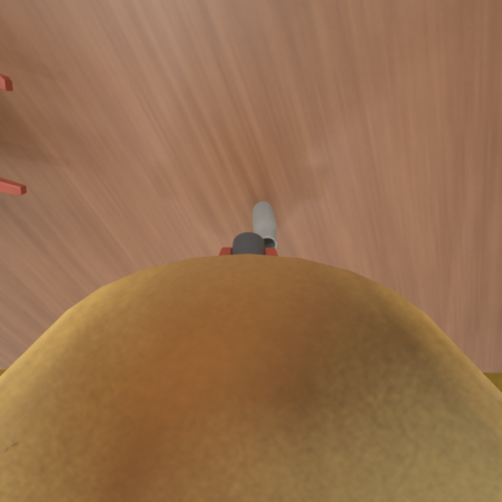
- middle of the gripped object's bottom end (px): (248, 244)
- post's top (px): (267, 245)
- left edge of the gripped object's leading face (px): (232, 244)
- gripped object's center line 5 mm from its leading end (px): (248, 250)
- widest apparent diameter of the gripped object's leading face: 32 px
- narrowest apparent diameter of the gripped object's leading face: 24 px
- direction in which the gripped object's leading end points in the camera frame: [0.01, -0.69, 0.72]
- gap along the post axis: 4.9 mm
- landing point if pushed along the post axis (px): (248, 239)
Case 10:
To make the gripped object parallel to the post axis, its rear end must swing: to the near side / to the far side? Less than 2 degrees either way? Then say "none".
near side
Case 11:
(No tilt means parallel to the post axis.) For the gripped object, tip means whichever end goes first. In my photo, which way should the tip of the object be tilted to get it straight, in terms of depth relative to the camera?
Away from the camera
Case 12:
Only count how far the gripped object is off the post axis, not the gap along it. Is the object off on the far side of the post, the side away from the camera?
No
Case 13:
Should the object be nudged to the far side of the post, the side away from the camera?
Yes
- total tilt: 15 degrees
